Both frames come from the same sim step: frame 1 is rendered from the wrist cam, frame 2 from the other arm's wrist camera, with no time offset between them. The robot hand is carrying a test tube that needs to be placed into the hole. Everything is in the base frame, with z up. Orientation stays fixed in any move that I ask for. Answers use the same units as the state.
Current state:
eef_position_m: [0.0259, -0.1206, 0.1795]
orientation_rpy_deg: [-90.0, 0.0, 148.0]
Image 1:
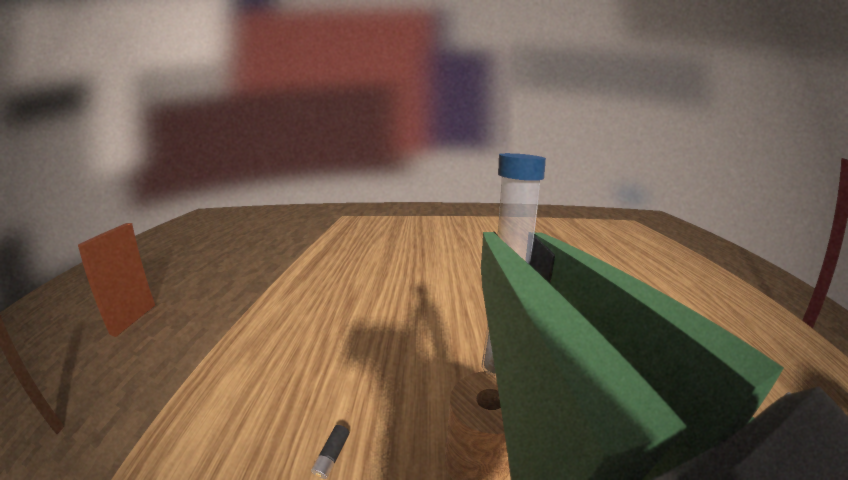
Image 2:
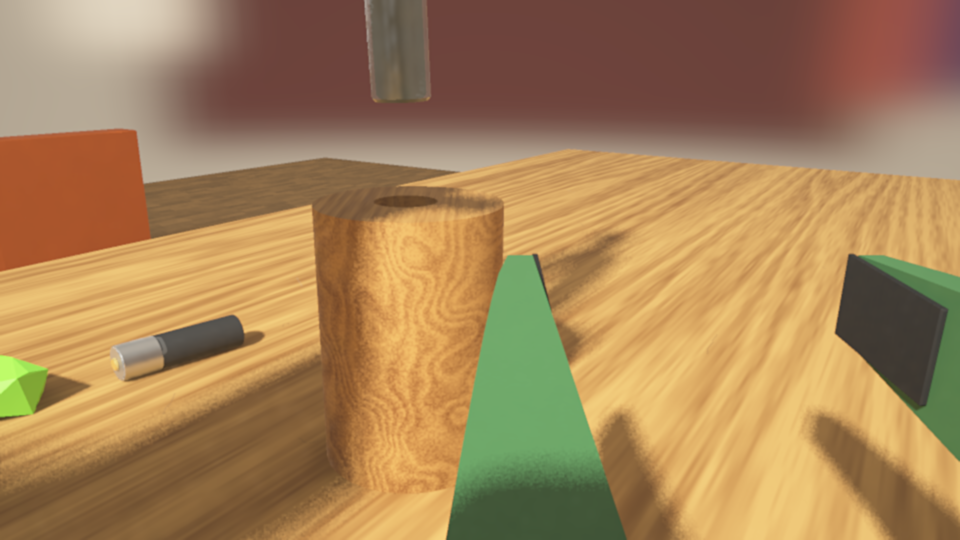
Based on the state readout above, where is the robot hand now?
[0.0259, -0.1206, 0.1795]
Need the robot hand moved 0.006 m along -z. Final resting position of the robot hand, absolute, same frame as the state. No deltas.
[0.0259, -0.1206, 0.1735]
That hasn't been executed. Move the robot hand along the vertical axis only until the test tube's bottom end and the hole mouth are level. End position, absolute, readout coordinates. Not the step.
[0.0259, -0.1206, 0.1503]
